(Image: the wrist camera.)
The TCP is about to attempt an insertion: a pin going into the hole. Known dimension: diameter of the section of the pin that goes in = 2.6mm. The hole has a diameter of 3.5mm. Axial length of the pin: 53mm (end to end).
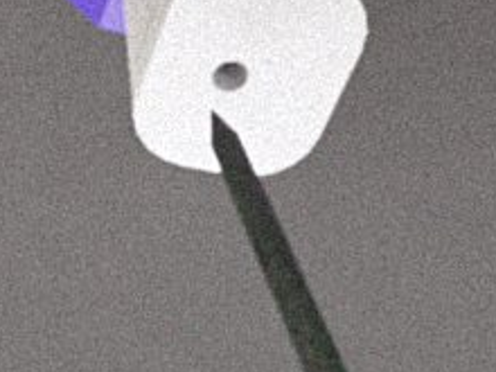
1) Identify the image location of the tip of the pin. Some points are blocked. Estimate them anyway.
(211, 110)

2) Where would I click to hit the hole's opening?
(231, 78)

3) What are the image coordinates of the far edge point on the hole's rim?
(234, 94)

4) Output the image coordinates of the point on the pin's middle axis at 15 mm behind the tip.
(268, 241)

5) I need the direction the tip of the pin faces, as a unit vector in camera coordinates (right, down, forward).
[-0.27, -0.60, 0.76]

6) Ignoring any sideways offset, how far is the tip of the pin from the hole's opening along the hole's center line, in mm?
7.0 mm

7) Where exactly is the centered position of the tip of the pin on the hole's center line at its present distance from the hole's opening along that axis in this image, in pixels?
(242, 125)

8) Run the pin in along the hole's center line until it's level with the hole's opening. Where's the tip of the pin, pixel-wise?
(202, 64)

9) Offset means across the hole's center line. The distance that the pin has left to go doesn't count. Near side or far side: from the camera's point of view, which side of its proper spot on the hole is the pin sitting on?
Near side

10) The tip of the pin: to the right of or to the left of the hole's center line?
Left

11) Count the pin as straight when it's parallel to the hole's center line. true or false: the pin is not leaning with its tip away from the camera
true

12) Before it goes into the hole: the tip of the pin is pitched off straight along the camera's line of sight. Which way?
Toward the lens

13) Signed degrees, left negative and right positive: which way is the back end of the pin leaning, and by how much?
+8°

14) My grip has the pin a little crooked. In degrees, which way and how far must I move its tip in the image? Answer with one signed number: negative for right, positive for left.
-8°
